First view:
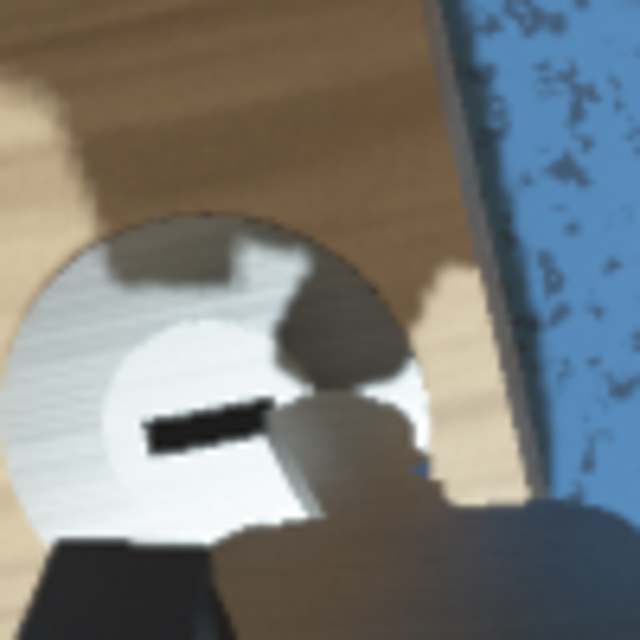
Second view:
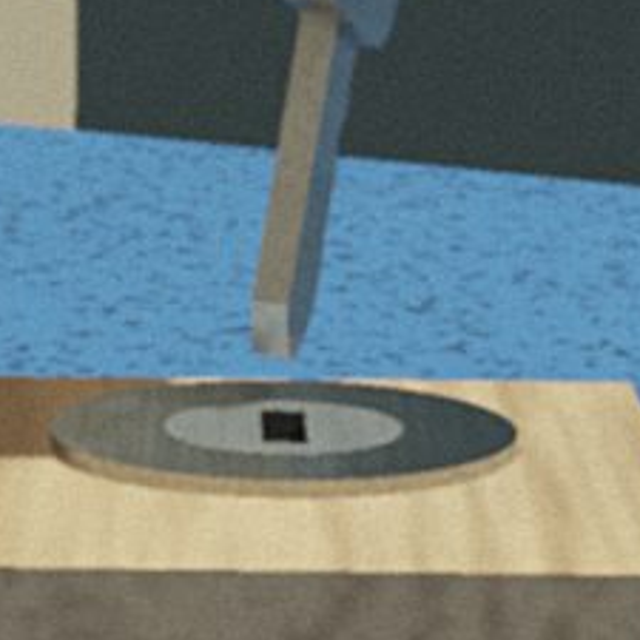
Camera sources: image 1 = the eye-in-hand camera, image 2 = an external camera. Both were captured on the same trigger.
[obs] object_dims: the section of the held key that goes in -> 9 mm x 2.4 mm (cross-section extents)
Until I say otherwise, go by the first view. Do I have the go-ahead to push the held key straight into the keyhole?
Not yet. Tilt the held key's back end 17.0° left, pivoting on its tip. Twist it 12.9° counterclockwise, as seen from its back end. Move the held key 6.8 mm left and 4.7 mm away from the camera. Then guide it straight in.
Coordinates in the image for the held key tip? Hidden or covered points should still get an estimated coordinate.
(324, 407)
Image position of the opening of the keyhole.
(212, 427)
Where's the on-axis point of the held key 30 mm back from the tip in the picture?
(439, 595)
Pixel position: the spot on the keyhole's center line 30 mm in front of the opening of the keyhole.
(153, 566)
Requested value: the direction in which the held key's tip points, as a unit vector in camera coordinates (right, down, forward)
[-0.26, -0.16, 0.95]
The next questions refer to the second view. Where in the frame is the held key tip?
(274, 355)
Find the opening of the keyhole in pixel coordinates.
(283, 427)
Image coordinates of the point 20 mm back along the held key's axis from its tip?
(327, 51)
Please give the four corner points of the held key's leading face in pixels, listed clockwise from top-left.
(252, 351), (288, 356), (295, 360), (260, 354)
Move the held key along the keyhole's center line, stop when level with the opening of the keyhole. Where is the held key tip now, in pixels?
(273, 399)
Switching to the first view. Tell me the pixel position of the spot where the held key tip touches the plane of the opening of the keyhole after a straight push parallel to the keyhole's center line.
(327, 396)
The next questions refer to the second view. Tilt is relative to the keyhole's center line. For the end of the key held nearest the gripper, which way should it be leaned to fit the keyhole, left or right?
left
